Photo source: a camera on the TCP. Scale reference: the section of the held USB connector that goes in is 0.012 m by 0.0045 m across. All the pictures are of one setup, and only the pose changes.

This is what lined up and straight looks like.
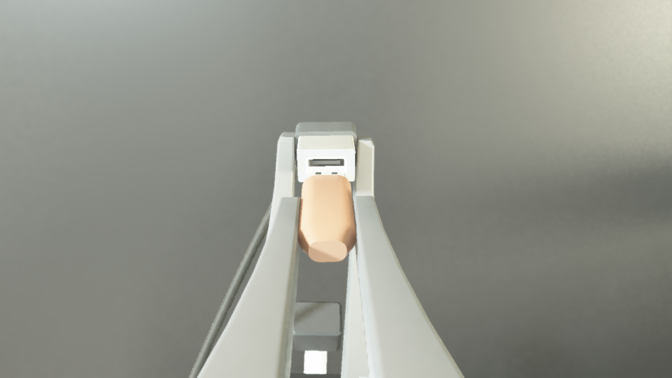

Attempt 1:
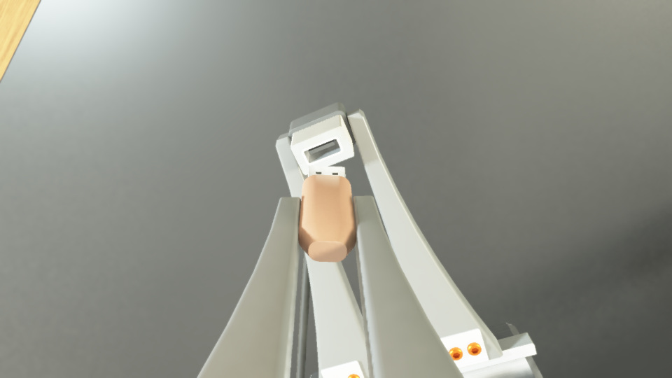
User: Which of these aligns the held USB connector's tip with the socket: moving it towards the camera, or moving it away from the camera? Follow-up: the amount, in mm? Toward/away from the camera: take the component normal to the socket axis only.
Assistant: towards, 2.8 mm

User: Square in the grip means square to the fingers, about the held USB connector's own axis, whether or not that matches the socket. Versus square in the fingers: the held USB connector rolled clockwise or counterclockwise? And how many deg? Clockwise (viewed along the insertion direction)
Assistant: clockwise, 4°
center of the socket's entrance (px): [322, 151]
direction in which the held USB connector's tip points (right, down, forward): [-0.02, -0.45, 0.89]
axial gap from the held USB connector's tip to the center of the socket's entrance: 11.7 mm

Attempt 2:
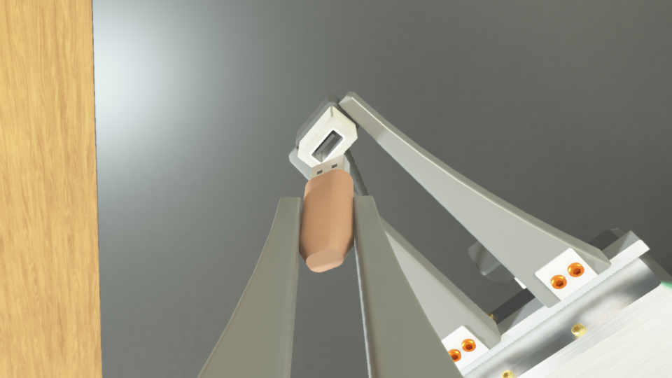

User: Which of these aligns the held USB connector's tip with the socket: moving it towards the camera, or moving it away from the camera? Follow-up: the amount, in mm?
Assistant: towards, 1.1 mm

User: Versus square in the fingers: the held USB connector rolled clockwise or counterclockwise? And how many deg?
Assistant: counterclockwise, 26°
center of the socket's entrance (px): [327, 146]
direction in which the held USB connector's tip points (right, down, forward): [0.02, -0.55, 0.83]
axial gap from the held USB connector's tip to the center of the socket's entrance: 14.3 mm

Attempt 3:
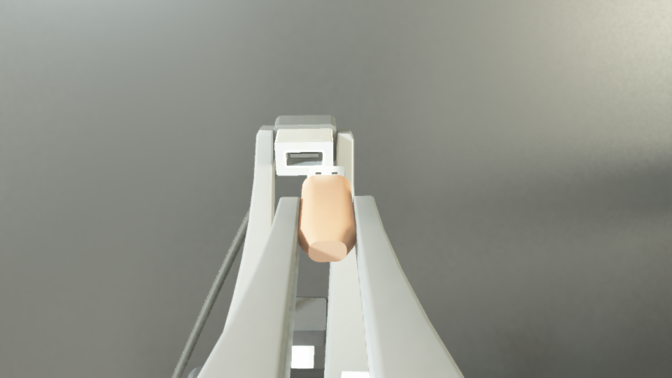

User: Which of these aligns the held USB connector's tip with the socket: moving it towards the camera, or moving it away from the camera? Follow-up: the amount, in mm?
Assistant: towards, 2.1 mm

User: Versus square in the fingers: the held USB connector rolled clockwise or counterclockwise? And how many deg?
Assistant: 0°
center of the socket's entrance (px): [304, 158]
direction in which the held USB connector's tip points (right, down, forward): [-0.02, -0.45, 0.89]
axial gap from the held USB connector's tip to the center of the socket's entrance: 5.8 mm

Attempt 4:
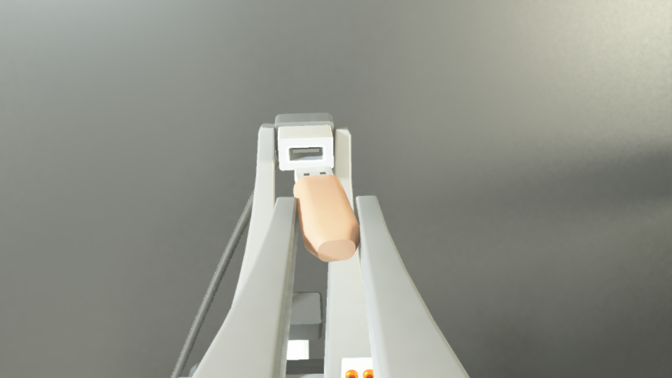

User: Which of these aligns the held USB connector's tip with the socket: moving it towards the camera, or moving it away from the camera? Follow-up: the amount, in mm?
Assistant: towards, 0.7 mm

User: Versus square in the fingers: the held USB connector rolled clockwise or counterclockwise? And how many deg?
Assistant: 0°
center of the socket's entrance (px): [306, 153]
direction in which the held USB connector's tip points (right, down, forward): [-0.17, -0.44, 0.88]
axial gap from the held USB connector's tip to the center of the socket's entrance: 15.2 mm

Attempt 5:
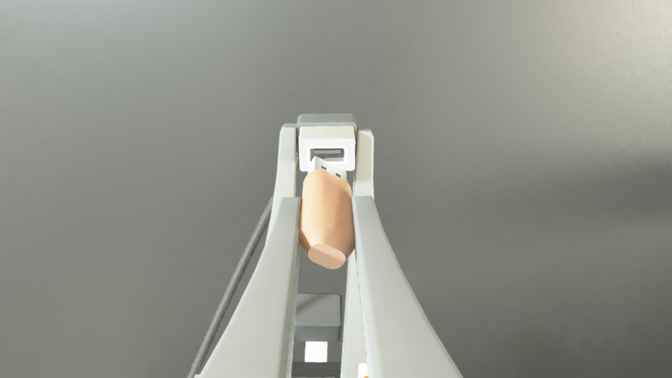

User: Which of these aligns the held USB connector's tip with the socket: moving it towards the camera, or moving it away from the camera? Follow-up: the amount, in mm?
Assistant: away, 0.1 mm

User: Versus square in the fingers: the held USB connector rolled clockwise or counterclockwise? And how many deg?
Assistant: clockwise, 30°
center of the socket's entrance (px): [327, 155]
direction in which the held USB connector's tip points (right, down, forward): [-0.01, -0.51, 0.86]
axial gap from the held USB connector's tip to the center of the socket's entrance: 11.8 mm

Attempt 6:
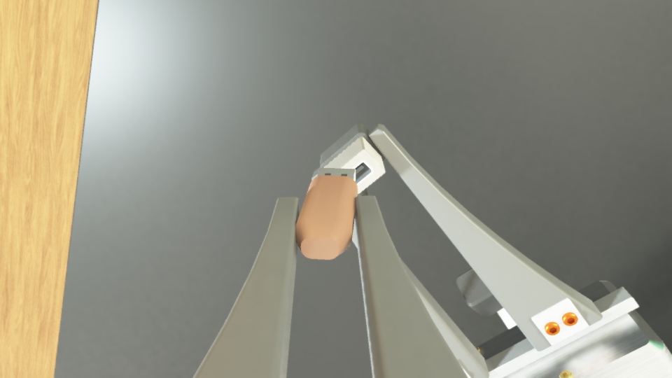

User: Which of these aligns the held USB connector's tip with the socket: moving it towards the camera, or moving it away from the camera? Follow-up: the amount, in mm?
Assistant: away, 7.3 mm

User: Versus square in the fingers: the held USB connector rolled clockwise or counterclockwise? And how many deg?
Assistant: 0°
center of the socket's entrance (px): [354, 177]
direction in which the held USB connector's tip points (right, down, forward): [0.10, -0.42, 0.90]
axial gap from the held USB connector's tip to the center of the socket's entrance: 11.4 mm
